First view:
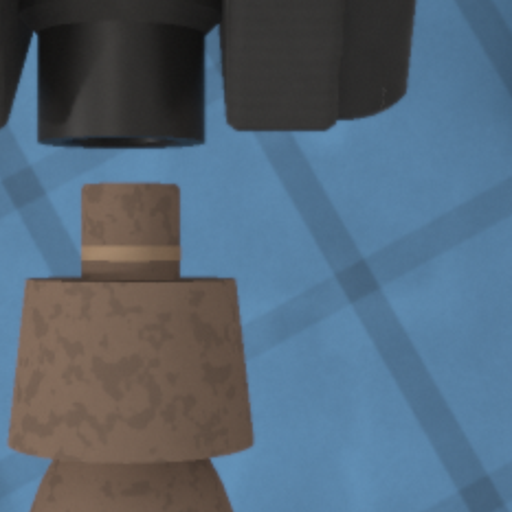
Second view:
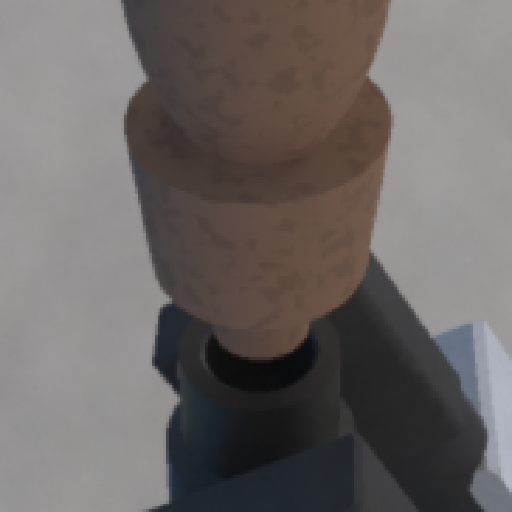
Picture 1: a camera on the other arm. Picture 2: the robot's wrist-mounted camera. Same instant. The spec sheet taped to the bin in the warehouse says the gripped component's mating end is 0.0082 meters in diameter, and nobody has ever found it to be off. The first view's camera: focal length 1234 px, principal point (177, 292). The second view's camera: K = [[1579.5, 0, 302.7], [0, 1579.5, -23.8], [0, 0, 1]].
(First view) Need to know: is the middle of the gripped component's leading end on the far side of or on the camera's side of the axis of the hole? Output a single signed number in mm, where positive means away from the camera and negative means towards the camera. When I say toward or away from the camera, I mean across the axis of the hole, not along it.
0
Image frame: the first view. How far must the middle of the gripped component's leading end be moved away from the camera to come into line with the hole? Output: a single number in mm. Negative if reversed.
0
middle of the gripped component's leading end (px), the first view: (131, 184)
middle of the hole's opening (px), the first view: (121, 142)
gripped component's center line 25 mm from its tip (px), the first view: (131, 483)
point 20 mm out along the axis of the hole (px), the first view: (122, 382)
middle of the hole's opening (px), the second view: (259, 348)
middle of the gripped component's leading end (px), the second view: (260, 325)
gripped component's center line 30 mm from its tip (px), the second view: (256, 24)
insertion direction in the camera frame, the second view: [0.00, 0.85, 0.52]
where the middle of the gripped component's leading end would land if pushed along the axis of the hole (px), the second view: (261, 355)
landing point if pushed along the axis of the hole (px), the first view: (130, 142)
